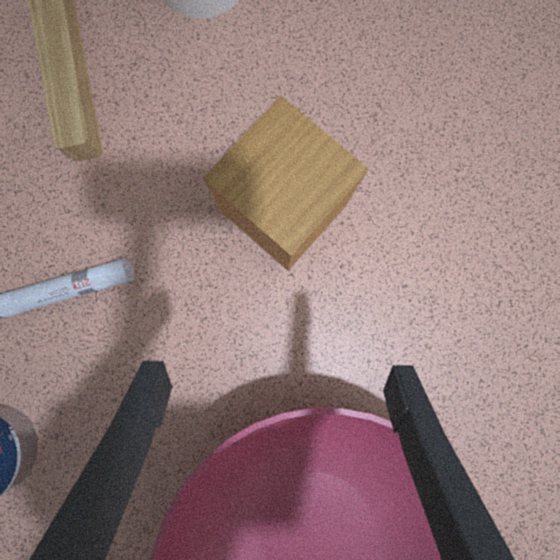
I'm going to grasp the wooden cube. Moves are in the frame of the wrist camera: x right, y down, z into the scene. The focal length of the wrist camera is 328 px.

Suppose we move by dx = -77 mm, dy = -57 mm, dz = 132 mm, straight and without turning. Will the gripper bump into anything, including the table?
Yes.

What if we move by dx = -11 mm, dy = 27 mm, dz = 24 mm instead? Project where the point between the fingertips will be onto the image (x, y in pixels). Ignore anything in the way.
(251, 425)

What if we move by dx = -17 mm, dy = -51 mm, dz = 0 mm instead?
(228, 224)
